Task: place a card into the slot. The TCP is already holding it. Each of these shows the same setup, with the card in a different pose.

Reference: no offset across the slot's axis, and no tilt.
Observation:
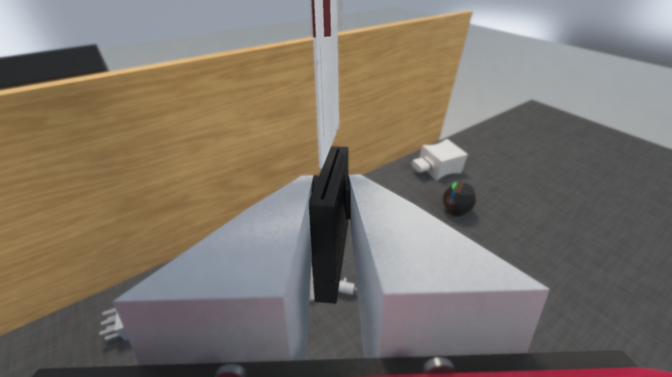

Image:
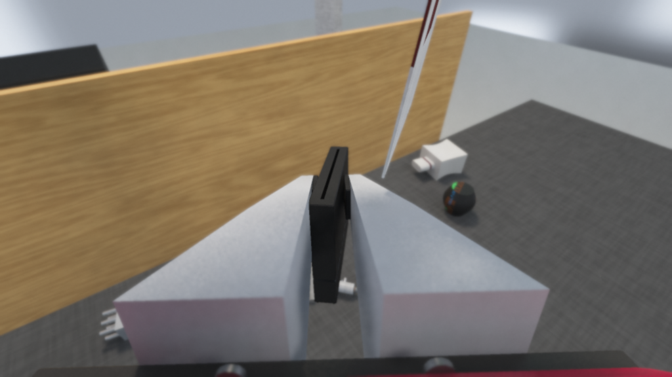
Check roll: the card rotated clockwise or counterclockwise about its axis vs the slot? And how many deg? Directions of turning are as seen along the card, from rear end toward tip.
13° clockwise
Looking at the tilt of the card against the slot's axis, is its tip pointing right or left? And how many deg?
7° left
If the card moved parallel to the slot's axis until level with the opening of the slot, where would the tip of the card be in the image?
x=395, y=170
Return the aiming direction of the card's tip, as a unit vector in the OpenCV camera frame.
[-0.07, 0.68, 0.73]

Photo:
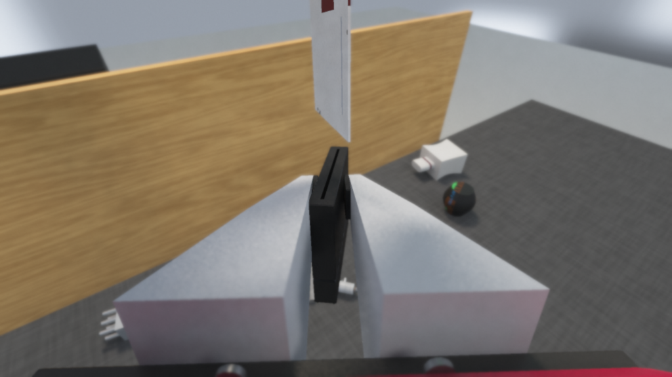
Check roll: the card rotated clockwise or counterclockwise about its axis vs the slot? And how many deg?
23° counterclockwise
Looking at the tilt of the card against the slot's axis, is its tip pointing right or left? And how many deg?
0°
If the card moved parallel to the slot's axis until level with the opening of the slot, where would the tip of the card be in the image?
x=330, y=166
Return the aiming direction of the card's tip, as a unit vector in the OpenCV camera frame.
[0.02, 0.89, 0.46]

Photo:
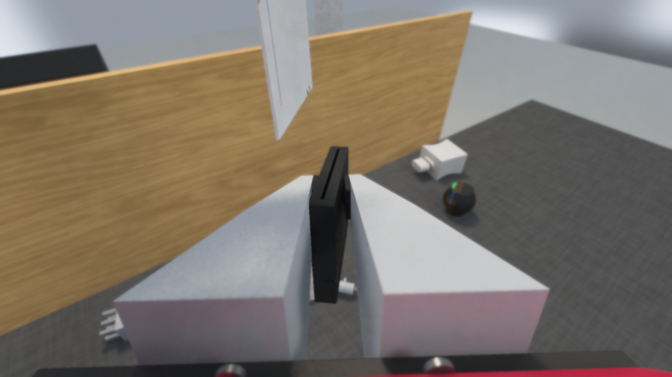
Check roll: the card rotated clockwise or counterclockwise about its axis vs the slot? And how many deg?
0°
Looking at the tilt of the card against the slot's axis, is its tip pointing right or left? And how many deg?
1° right
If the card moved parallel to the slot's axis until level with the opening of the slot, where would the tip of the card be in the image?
x=303, y=183
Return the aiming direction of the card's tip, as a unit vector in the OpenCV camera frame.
[0.04, 0.83, 0.56]
